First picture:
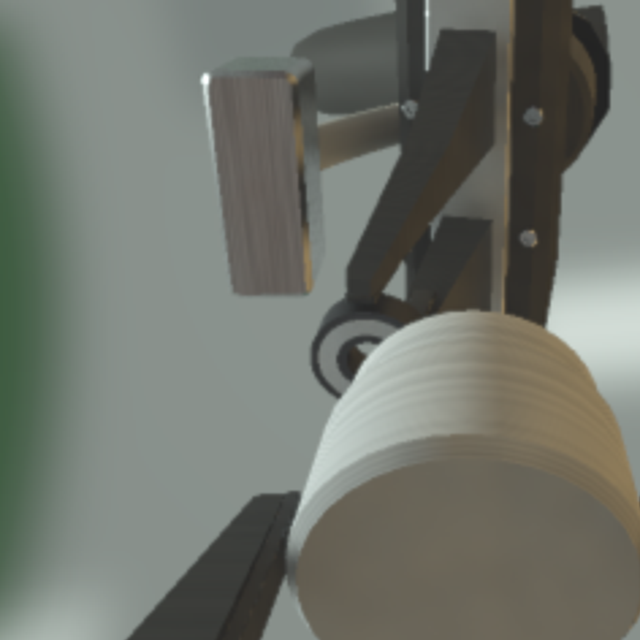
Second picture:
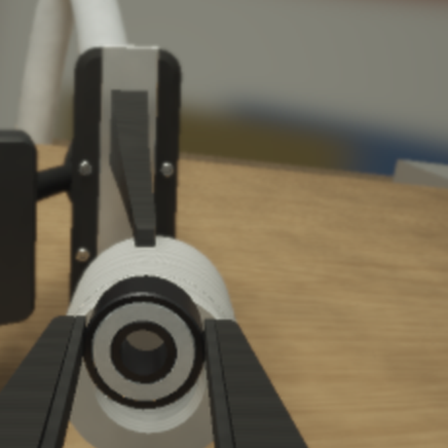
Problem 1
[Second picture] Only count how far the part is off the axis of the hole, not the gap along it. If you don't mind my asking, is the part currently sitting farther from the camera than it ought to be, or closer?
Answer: closer
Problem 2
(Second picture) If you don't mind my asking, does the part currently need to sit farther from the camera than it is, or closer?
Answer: farther
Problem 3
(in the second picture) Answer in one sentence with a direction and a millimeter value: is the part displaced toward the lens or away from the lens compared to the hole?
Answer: It is displaced 16.0 mm toward the lens.
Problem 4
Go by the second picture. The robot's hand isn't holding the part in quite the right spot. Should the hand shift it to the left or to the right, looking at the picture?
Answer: It should shift it to the right.
